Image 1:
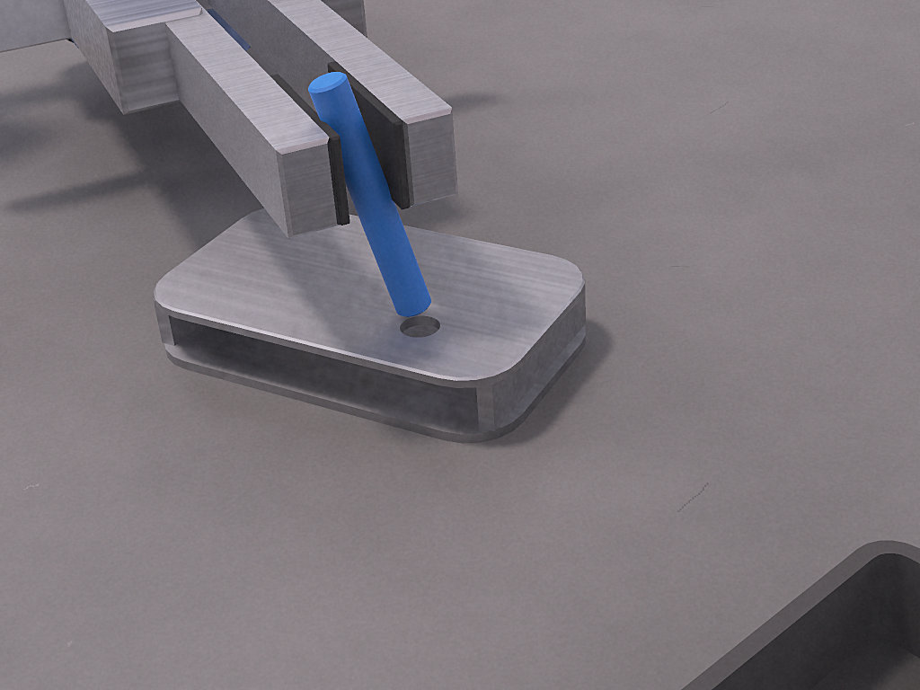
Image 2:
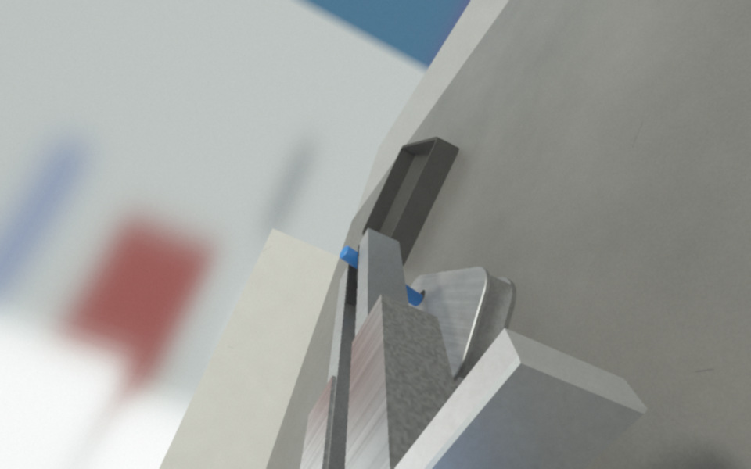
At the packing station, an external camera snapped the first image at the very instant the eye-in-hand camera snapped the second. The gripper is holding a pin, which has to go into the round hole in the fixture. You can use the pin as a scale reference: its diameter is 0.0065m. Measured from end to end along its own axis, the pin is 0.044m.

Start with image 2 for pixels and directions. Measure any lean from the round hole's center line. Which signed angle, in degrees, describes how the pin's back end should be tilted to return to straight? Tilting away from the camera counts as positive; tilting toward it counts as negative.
+10°
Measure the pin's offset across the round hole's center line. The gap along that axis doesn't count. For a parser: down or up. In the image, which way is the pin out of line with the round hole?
down
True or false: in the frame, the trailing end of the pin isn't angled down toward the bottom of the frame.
True
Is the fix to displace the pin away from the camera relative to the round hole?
Yes
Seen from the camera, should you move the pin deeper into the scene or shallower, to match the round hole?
Deeper
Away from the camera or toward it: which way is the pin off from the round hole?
toward
